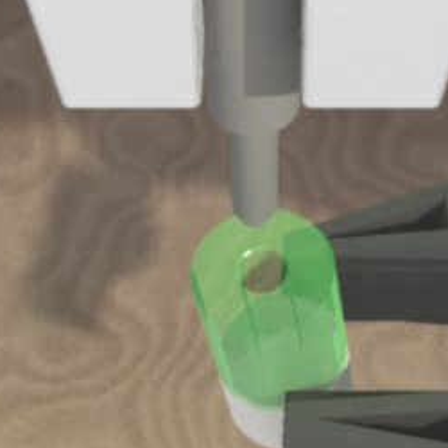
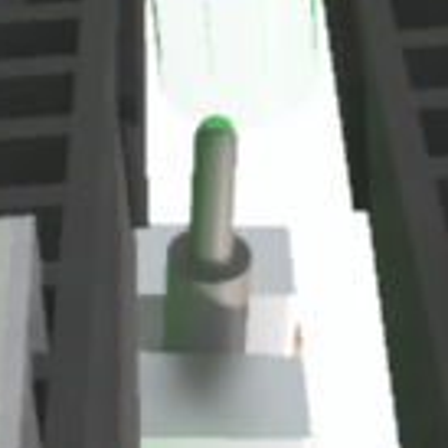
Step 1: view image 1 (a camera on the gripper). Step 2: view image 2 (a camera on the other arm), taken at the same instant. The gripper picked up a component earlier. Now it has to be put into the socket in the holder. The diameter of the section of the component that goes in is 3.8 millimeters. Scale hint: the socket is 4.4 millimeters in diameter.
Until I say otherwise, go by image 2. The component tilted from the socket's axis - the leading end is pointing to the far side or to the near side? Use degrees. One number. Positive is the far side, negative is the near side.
7

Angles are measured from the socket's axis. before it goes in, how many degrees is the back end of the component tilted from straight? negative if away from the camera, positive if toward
+7°
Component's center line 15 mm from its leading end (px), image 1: (253, 90)
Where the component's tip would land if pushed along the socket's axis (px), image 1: (262, 249)
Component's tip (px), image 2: (216, 124)
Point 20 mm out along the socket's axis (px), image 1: (229, 133)
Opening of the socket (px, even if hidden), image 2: (238, 72)
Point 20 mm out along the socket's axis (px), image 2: (252, 245)

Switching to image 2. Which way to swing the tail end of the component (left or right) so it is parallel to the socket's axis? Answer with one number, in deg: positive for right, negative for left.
7

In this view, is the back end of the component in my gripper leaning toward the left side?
Yes
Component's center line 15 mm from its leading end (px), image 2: (208, 266)

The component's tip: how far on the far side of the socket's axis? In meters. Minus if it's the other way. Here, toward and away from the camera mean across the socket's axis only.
0.0000
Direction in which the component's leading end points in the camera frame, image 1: [0.00, 0.70, 0.71]
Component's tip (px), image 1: (254, 215)

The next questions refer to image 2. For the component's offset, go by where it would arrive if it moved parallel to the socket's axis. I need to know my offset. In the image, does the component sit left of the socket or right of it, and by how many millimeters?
Left of it, 2.1 mm

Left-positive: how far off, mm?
2.1 mm
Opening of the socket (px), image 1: (262, 270)
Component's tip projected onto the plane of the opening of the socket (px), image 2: (212, 74)
